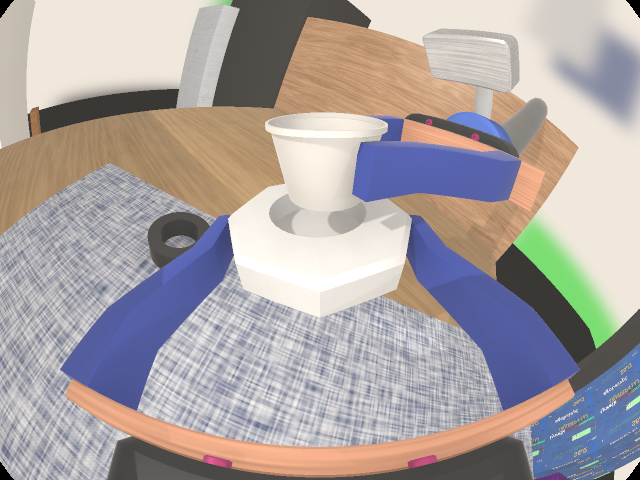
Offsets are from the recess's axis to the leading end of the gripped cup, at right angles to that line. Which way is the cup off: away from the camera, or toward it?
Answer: toward
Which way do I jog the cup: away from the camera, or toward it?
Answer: away
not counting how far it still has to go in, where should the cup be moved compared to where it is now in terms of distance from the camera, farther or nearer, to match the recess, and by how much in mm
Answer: farther, 5 mm
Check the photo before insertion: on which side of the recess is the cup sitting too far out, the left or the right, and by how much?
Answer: The right, 3 mm
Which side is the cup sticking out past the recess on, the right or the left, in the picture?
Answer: right
